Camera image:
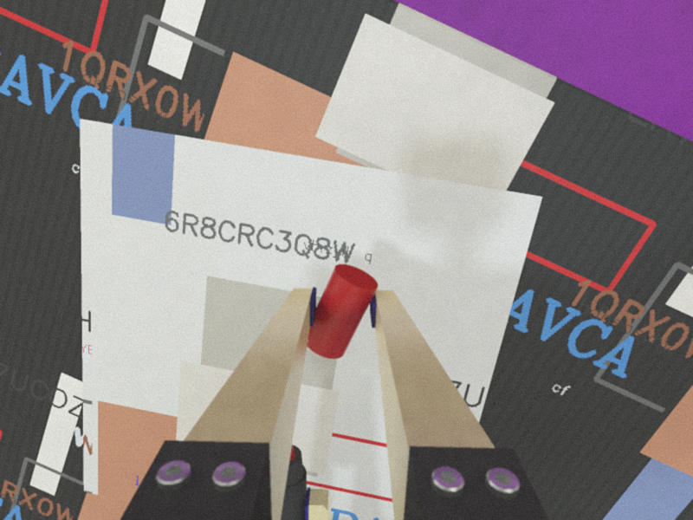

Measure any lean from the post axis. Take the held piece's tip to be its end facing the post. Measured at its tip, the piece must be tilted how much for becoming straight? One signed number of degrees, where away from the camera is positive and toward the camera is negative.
-2.8°

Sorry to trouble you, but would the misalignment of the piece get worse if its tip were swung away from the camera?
Yes

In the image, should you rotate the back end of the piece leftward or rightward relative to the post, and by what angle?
Leftward, 21.7°

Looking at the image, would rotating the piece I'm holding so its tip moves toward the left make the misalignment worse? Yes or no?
Yes

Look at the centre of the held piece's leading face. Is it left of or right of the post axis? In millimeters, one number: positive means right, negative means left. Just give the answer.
14

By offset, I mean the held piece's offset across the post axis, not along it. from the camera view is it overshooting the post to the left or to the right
to the right

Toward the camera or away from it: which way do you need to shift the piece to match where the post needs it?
Toward

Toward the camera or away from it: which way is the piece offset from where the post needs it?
Away
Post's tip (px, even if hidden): (286, 442)
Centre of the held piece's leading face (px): (323, 344)
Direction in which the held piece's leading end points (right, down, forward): [-0.40, 0.85, 0.34]
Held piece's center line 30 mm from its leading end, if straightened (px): (324, 272)
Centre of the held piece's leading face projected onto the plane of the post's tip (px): (323, 406)
